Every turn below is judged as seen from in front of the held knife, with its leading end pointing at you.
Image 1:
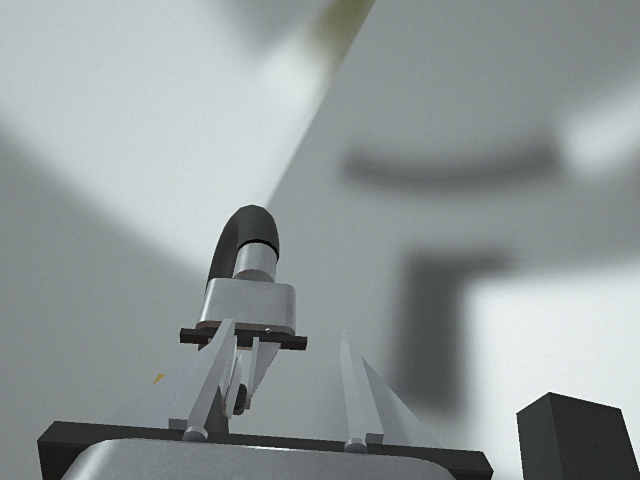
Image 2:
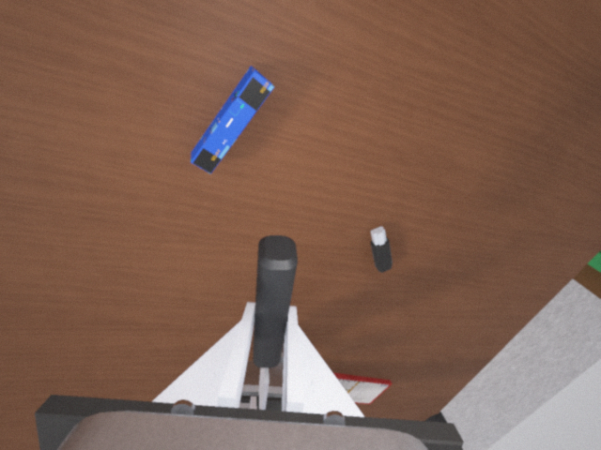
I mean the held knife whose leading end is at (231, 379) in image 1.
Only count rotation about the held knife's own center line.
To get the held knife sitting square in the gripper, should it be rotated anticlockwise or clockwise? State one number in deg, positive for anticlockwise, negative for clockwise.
7
